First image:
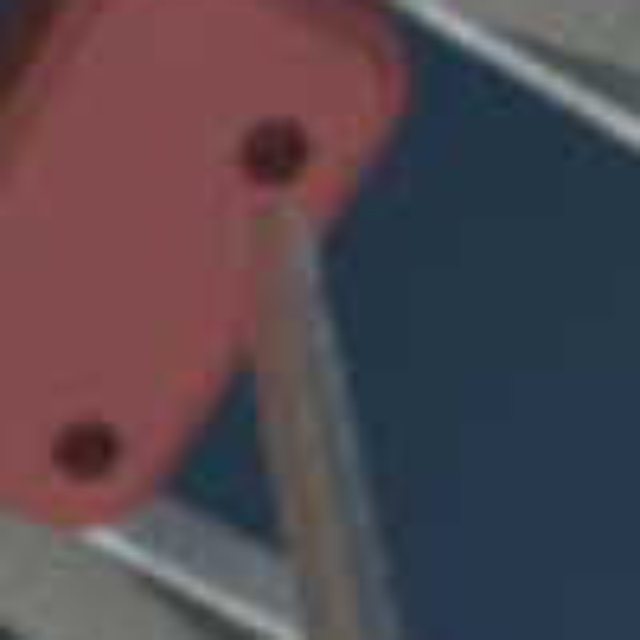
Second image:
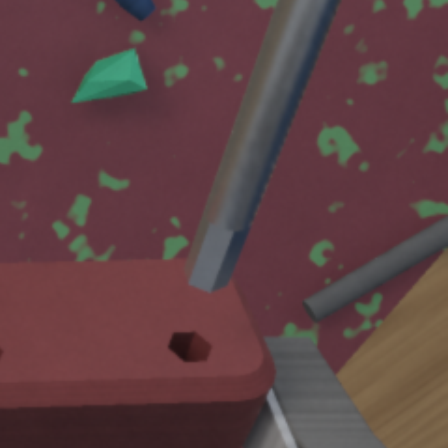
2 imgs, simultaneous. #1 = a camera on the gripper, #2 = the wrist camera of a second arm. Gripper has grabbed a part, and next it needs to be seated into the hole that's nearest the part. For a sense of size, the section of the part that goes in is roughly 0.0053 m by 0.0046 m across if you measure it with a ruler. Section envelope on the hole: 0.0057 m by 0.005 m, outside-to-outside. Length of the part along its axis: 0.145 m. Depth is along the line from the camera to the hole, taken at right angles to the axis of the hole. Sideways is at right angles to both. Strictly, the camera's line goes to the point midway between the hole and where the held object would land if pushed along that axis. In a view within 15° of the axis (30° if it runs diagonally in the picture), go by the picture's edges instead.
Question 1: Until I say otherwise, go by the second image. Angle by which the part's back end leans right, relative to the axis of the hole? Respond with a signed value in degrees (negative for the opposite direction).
0
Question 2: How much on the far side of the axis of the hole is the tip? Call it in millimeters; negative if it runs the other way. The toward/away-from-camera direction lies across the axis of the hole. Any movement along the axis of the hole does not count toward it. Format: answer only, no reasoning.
0.5
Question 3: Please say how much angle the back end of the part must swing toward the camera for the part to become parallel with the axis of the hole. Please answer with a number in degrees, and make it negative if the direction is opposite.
1
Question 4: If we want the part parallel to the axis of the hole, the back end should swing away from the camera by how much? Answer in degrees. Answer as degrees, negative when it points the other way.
-1
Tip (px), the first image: [270, 228]
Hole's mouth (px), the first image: [273, 153]
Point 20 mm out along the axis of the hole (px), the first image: [303, 287]
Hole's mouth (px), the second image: [189, 346]
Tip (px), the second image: [204, 279]
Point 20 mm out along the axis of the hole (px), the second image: [234, 230]
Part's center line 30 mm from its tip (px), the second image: [286, 59]
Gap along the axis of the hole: 11.2 mm
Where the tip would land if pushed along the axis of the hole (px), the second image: [181, 340]
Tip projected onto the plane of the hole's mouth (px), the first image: [255, 155]
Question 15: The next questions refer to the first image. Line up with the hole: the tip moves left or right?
Right
